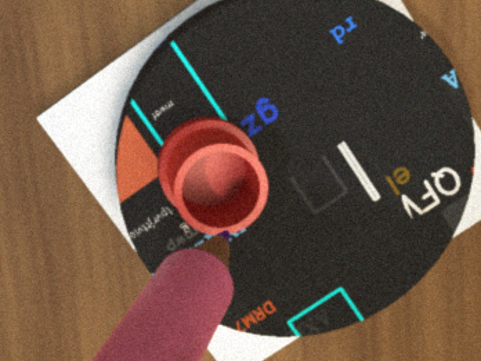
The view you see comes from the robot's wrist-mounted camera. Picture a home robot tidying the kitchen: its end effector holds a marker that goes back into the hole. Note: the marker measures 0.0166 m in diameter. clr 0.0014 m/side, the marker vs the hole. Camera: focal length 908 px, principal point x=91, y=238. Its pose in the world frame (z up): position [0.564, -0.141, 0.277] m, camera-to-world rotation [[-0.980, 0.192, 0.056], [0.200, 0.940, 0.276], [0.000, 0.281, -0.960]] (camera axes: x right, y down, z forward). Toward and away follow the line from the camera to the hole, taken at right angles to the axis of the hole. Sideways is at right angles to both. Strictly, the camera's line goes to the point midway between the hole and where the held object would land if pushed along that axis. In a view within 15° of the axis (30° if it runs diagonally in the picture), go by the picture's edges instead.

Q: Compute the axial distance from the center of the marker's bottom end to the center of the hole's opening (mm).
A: 8.3 mm
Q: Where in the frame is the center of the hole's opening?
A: x=221, y=190
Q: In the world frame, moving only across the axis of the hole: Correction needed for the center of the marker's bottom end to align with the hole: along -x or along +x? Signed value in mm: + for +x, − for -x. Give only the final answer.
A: -1.3
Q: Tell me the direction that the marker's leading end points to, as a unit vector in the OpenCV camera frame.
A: [0.34, -0.36, 0.87]
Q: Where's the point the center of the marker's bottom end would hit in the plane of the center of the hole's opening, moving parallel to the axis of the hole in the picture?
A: x=221, y=224
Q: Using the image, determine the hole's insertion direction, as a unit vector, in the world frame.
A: [0.00, 0.00, -1.00]
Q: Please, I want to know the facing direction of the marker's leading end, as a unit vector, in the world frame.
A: [-0.36, -0.03, -0.93]
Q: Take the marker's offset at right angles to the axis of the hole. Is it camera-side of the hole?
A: No.
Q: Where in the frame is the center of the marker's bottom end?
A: x=226, y=233
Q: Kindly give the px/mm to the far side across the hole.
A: 3.9
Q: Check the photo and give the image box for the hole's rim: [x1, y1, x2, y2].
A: [181, 151, 260, 227]
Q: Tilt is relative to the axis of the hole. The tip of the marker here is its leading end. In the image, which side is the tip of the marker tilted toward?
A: Right
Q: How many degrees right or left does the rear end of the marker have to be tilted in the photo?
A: 20° right.
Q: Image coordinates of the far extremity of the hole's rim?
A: x=238, y=223
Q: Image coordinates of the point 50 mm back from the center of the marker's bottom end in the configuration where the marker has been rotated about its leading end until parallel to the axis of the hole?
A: x=264, y=306
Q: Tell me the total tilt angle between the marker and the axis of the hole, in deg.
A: 21°
